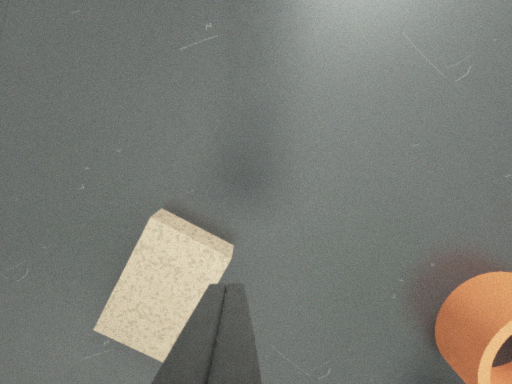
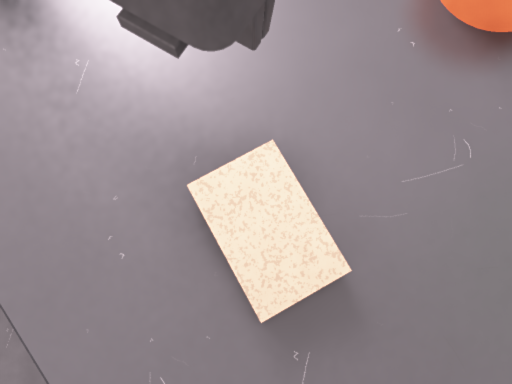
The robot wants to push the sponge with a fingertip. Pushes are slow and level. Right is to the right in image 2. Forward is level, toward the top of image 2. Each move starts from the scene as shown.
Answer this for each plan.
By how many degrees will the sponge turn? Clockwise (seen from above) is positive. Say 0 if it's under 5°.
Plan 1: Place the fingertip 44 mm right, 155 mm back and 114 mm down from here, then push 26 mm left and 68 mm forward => 0
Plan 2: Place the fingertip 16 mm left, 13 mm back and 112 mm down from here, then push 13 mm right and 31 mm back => 0
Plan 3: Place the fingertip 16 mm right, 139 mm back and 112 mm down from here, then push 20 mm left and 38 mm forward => 20
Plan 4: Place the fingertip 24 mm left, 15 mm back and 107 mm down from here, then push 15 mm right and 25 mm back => 0
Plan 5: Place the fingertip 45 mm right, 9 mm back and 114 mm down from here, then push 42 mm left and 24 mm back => -23
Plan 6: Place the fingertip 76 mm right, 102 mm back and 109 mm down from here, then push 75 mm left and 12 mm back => 42
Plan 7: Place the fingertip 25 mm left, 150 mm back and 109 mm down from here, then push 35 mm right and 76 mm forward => -26
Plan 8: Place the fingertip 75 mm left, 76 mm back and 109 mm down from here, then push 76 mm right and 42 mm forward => 39
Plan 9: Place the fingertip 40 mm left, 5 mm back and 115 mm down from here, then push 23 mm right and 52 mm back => -17
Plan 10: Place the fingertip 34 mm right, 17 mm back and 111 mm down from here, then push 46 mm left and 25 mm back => -37
